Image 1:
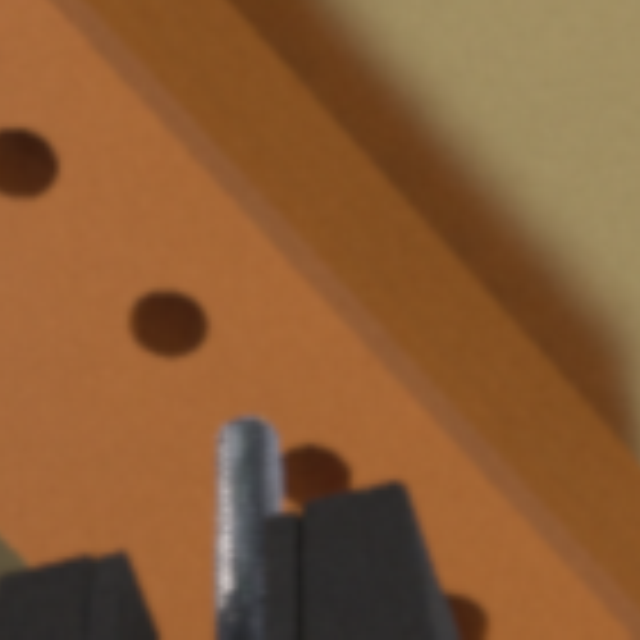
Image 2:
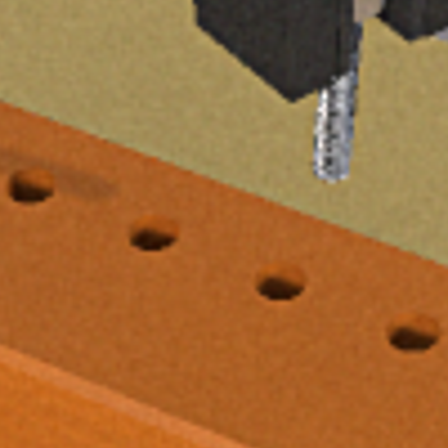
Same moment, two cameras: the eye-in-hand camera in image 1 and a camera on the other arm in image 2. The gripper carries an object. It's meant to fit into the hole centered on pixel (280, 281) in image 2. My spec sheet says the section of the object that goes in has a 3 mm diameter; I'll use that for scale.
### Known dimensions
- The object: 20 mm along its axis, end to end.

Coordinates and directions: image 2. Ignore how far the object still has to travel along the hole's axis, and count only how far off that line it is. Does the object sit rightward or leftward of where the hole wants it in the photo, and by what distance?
Rightward, 4.3 mm
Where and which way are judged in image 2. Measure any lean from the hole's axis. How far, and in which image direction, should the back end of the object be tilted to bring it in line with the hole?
5° to the left
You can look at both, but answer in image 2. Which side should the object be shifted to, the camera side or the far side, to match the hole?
The camera side, 3.0 mm.
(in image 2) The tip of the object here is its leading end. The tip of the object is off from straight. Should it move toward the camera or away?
away
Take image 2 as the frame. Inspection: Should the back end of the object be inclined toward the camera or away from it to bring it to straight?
The back end should be inclined 4° toward the camera.
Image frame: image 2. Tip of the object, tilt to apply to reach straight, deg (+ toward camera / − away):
-4°
